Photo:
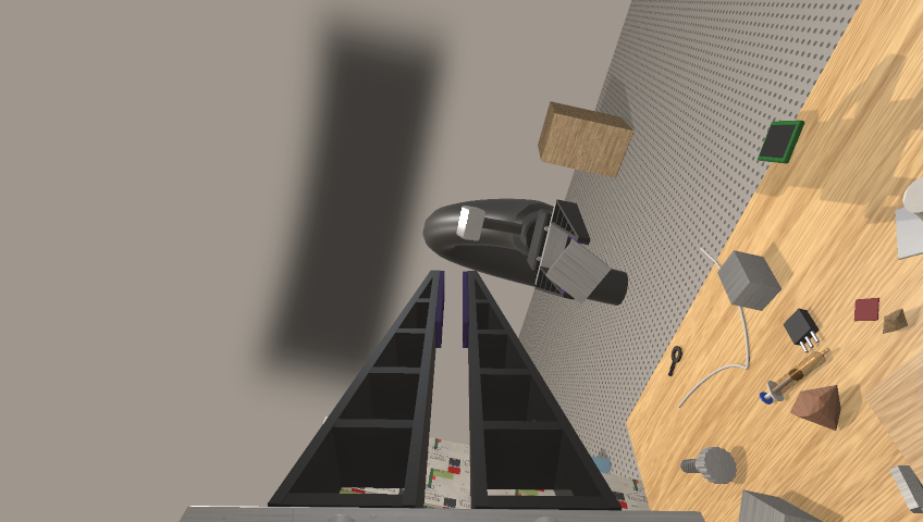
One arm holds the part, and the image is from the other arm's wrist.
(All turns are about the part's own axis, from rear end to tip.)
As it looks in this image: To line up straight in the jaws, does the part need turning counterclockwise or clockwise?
Counterclockwise
